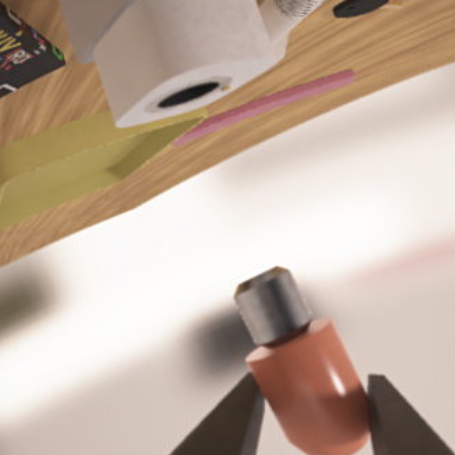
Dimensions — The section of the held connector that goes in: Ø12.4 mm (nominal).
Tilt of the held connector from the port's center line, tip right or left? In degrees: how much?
Left, 5.0 deg

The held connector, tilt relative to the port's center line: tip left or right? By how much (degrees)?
Left, 5.0 deg

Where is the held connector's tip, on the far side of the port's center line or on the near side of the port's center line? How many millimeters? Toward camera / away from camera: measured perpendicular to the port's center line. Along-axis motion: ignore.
Near side, 1 mm

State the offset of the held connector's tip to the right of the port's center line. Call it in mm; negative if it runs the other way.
+1

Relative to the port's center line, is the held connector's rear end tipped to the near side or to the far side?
Near side

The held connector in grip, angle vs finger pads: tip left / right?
Left
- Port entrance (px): [188, 94]
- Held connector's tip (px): [257, 274]
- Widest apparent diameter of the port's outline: 67 px
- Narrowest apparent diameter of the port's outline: 14 px
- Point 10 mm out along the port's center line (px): [204, 142]

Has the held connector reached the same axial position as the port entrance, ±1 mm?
No
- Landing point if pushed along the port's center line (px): [192, 91]
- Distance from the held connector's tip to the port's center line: 2 mm
